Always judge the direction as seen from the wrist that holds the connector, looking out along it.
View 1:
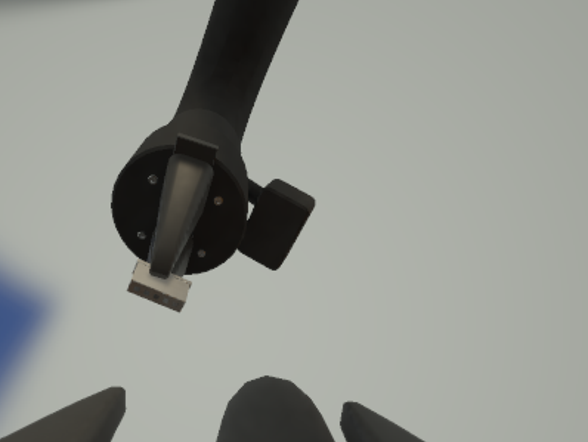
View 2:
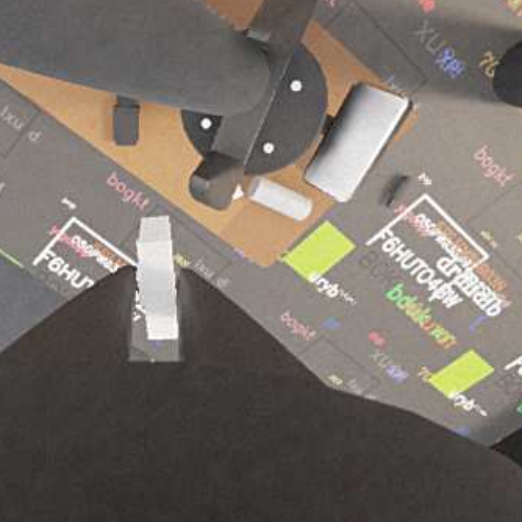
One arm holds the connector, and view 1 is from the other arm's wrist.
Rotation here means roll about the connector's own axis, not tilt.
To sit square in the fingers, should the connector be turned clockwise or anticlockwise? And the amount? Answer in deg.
clockwise, 9°
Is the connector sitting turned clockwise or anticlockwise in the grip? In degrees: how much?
anticlockwise, 9°
